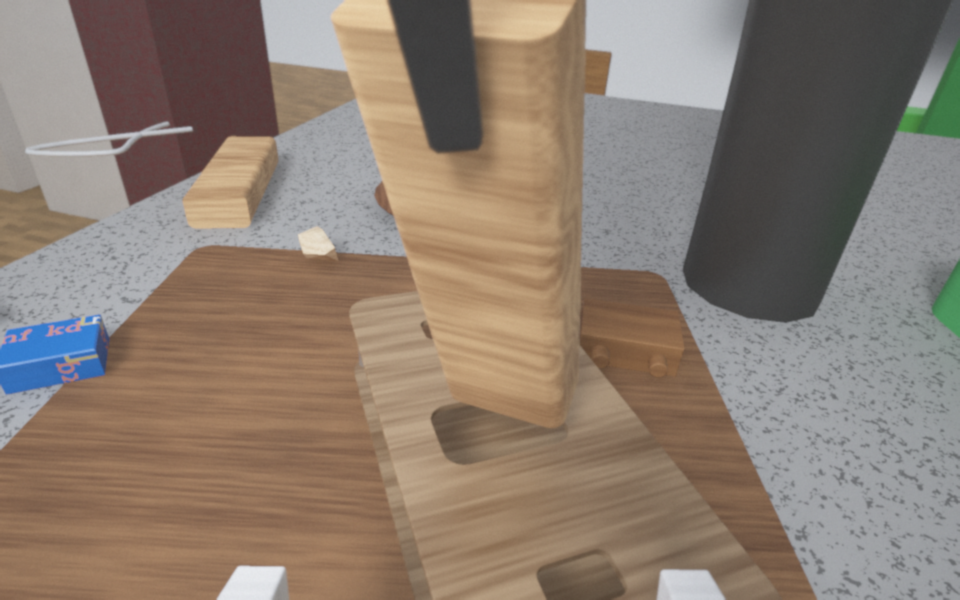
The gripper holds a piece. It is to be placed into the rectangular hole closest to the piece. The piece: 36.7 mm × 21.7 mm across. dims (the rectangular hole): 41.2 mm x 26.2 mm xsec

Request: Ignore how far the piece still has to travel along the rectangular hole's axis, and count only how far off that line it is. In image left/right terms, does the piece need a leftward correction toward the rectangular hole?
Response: Yes
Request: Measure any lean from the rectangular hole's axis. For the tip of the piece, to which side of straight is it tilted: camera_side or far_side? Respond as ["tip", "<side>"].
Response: ["tip", "far_side"]
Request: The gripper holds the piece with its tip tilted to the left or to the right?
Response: The tip is tilted to the right.
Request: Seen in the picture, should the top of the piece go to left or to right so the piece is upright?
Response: right
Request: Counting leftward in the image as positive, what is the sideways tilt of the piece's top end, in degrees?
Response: 7.7°
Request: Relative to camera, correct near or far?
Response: Near
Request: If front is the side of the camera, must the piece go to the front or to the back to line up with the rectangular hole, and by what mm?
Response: To the front, 2 mm.
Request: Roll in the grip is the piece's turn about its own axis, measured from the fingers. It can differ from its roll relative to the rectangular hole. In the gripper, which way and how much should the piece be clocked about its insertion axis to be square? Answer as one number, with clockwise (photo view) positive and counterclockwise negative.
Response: -20.8°
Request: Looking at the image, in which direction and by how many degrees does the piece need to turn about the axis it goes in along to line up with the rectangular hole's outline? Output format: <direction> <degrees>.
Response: counterclockwise 42.0
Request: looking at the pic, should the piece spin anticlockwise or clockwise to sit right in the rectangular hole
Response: anticlockwise
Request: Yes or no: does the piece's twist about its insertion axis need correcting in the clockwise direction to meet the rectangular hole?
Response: No
